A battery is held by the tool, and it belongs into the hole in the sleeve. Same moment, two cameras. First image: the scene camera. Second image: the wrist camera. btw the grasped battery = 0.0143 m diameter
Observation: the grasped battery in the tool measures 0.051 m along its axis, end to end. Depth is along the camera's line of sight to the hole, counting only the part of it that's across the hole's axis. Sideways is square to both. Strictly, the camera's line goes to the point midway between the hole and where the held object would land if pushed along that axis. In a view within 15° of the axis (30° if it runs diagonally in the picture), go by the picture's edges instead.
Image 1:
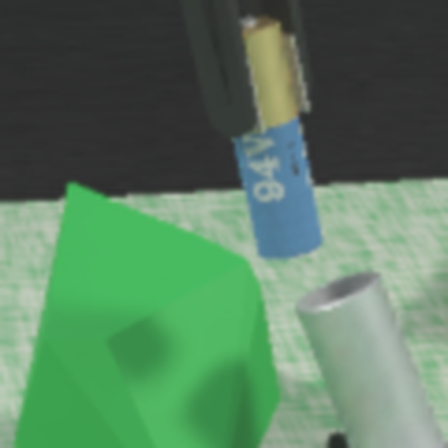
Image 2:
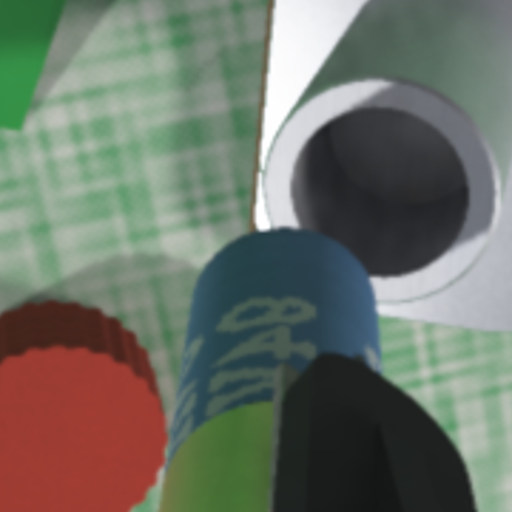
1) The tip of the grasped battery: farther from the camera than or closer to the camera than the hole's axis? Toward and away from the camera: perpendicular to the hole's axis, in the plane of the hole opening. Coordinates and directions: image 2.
farther

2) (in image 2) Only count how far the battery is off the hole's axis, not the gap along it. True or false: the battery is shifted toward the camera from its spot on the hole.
False

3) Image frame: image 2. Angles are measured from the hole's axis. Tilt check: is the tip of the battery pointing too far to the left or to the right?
left

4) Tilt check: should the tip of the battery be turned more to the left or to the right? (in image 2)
right

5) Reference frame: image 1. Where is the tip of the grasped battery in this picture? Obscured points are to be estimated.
[290, 249]

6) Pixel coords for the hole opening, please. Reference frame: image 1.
[337, 290]

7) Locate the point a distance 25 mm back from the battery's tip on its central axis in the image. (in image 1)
[268, 139]

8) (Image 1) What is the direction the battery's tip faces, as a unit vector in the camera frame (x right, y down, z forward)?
[0.17, 0.94, 0.28]

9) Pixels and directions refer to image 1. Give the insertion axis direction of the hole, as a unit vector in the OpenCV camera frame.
[0.34, 0.91, 0.24]

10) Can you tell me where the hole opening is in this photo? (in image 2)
[379, 194]

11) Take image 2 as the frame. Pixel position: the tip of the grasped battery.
[284, 311]

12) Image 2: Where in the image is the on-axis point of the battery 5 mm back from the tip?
[283, 338]

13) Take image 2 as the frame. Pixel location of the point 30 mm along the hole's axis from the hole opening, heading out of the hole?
[317, 332]

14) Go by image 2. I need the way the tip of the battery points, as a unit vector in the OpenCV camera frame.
[0.00, -0.42, 0.91]

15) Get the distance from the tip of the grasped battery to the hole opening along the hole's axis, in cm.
1.36

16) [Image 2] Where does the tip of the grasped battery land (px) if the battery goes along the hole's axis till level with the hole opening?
[314, 251]

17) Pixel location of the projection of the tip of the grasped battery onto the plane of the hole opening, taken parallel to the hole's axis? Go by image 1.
[313, 306]
